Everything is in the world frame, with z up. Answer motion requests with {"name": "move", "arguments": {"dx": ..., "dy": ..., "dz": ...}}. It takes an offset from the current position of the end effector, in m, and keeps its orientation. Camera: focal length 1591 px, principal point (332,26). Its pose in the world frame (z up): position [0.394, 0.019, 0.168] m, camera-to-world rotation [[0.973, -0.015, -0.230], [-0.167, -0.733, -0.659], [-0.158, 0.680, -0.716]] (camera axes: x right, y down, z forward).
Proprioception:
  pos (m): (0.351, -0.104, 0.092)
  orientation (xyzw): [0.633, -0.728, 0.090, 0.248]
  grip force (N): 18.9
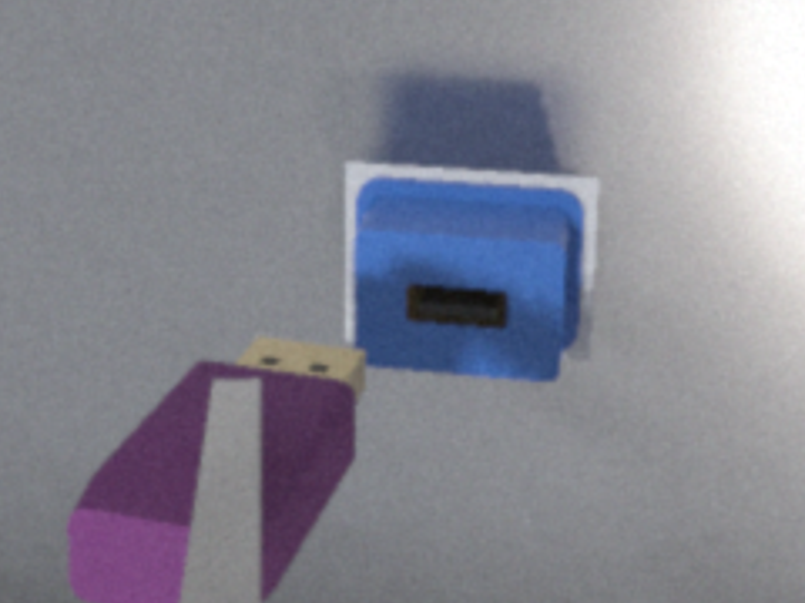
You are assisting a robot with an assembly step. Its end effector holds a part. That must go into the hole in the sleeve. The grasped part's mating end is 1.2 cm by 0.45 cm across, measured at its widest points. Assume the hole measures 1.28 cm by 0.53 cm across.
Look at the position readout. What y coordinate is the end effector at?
-0.104 m

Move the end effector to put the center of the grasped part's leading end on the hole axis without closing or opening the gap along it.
{"name": "move", "arguments": {"dx": 0.011, "dy": -0.008, "dz": 0.004}}

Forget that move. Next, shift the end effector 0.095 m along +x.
{"name": "move", "arguments": {"dx": 0.095, "dy": 0.000, "dz": 0.000}}
